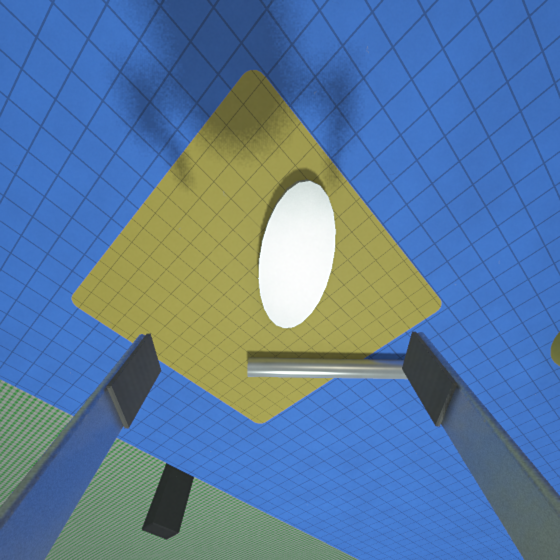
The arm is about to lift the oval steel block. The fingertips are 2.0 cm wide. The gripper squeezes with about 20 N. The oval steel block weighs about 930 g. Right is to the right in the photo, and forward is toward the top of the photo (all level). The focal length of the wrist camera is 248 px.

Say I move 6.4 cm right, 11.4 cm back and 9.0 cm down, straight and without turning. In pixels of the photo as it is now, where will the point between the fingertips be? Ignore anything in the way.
[348, 379]

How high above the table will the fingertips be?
4.6 cm

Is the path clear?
Yes

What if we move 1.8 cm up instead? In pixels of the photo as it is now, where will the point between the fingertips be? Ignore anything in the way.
[281, 388]

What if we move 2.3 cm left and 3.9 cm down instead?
[239, 302]

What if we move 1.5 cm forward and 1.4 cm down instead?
[282, 302]

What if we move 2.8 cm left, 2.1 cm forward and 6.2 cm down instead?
[234, 251]

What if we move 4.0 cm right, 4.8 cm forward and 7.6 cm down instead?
[347, 201]

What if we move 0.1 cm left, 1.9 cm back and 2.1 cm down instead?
[279, 351]

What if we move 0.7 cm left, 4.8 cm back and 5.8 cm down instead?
[270, 347]

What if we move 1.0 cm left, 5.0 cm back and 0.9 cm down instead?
[262, 412]
